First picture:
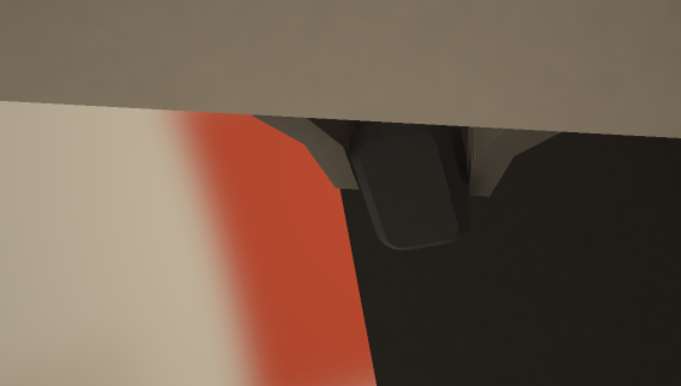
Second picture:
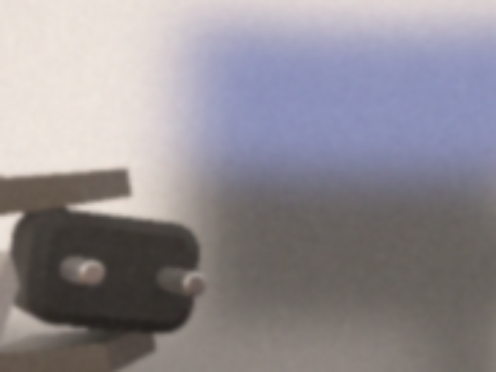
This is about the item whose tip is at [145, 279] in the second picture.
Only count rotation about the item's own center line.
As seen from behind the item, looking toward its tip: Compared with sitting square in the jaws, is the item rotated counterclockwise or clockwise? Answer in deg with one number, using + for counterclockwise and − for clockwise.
16
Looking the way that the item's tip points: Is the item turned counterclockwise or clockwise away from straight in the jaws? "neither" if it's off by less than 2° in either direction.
counterclockwise
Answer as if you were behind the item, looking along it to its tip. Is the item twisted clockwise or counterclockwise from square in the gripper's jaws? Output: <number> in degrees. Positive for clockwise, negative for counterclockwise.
-16
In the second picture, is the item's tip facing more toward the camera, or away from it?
toward
